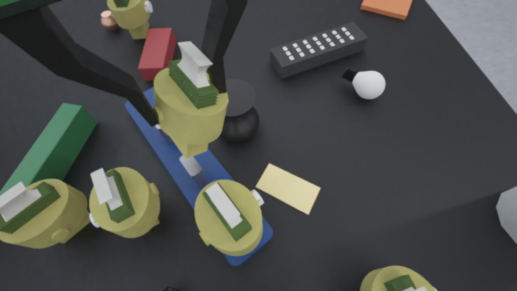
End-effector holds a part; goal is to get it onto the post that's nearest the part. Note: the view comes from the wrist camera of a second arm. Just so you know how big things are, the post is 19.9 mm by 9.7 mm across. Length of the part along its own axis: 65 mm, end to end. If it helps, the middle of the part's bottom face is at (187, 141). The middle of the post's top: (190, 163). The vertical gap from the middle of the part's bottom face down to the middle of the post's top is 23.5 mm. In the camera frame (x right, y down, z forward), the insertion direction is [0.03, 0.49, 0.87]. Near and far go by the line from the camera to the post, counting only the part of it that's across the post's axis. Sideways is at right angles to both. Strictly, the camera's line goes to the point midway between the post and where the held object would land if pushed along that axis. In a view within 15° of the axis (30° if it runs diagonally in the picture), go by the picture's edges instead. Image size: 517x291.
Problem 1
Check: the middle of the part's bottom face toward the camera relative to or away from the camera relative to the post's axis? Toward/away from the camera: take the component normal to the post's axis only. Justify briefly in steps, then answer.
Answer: Bottom at (187, 141), post at (190, 163)
Gap along the axis ≈ 23.5 mm
Pushed straight on, it lands at (195, 157)
Its miss has a component of 3.2 px away from the camera
Scale that way ≈ 1.16 px/mm
Offset = 3.2 / 1.16 = 2.8 mm
Answer: away
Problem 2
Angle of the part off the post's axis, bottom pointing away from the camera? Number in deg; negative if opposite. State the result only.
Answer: -4
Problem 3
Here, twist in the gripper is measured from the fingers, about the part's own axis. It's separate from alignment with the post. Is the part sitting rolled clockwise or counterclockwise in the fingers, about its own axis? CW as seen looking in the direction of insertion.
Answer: counterclockwise
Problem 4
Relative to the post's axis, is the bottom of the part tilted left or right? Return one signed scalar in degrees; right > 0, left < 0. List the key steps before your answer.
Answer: Bottom at (187, 141)
50 mm back along its center line: (192, 78)
If it were straight, that would be at (161, 92)
The difference has a component of 35.2 px right
At about 1.92 px/mm, that's 35.2 / 1.92 = 18.3 mm
Its top leans asin(18.3 / 50) = 21° that way, so its bottom points left
Answer: -21
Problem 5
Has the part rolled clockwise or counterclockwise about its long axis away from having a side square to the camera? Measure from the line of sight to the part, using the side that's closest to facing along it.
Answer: counterclockwise
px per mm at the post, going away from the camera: 1.2
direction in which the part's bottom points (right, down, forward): [-0.24, 0.68, 0.69]
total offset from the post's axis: 6.2 mm
